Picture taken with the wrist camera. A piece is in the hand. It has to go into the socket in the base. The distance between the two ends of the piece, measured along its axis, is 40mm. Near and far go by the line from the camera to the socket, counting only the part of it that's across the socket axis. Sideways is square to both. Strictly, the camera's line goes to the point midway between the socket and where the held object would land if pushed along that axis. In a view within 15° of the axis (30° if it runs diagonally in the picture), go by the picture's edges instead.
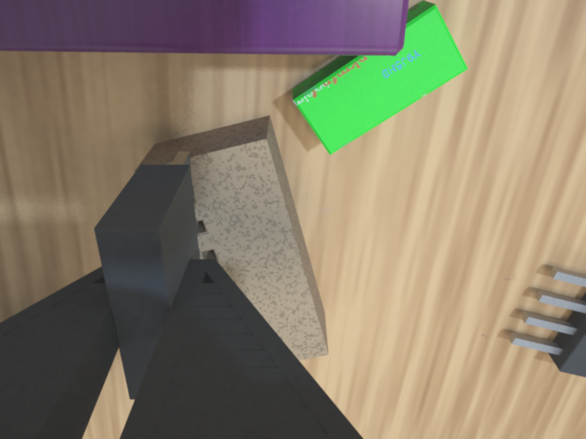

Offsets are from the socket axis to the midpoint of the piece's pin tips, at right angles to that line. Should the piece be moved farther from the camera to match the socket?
Yes
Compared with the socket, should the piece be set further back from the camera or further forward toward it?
Further back
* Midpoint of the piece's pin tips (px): [190, 207]
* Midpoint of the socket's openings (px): [203, 242]
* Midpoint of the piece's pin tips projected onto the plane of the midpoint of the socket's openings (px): [190, 206]
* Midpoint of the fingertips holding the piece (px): [166, 272]
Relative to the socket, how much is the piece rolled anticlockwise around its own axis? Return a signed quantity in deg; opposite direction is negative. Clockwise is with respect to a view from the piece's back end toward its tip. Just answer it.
-14
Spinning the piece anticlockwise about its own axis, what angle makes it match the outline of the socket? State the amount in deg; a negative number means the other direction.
14
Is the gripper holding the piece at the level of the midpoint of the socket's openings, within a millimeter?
Yes
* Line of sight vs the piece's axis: 28°
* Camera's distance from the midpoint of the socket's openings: 11.9 cm
